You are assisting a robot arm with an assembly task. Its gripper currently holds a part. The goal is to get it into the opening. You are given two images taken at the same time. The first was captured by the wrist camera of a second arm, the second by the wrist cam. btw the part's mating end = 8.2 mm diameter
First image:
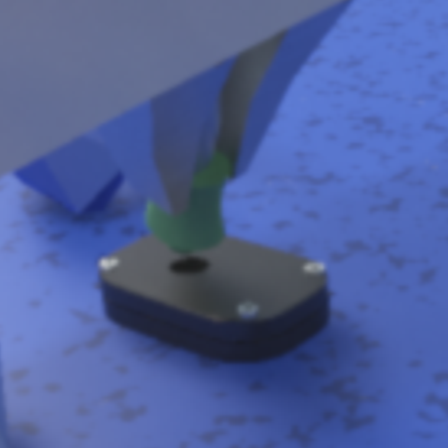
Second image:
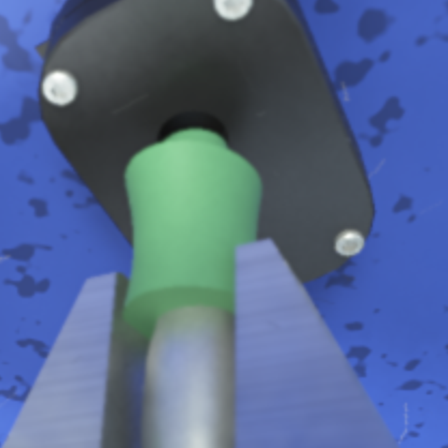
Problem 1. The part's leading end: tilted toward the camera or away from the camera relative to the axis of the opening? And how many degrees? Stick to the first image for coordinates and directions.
18 degrees away
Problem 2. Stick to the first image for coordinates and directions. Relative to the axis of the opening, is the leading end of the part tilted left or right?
left
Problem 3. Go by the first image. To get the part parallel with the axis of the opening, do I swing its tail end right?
no
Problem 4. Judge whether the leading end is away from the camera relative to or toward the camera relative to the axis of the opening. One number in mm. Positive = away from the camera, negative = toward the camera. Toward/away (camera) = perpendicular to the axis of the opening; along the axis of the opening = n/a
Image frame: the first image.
+2.1
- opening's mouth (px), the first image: (189, 265)
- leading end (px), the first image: (184, 242)
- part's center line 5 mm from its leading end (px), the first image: (185, 225)
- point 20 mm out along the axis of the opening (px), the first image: (181, 180)
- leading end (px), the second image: (193, 149)
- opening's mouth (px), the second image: (192, 142)
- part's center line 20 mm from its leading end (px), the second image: (196, 298)
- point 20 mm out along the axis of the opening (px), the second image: (196, 247)
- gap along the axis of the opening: 4.7 mm
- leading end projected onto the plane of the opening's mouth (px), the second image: (192, 127)
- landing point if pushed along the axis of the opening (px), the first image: (186, 262)
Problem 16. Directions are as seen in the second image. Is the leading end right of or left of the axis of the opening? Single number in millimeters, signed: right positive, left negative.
+0.1
